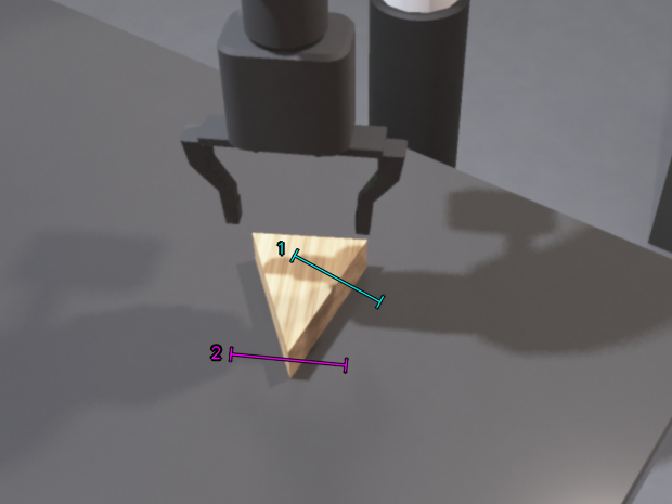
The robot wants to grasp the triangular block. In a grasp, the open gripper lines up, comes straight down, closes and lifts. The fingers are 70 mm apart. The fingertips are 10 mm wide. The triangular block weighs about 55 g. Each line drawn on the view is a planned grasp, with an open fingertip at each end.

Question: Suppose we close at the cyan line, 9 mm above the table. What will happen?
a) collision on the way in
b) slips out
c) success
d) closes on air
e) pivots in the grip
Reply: a
